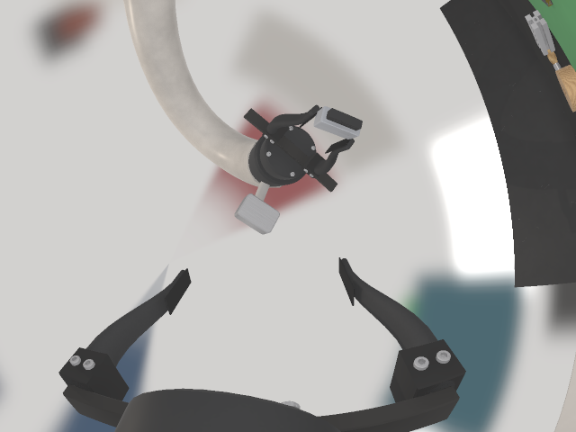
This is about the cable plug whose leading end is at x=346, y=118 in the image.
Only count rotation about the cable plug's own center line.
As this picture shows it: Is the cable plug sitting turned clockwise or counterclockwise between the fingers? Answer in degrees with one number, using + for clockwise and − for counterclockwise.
-24.5
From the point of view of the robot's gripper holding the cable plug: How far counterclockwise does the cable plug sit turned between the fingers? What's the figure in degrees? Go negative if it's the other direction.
-24.5
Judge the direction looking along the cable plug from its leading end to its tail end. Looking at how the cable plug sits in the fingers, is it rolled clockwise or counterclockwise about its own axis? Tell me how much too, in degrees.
24.5 degrees counterclockwise
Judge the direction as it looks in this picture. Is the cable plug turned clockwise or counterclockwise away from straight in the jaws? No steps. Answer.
Counterclockwise
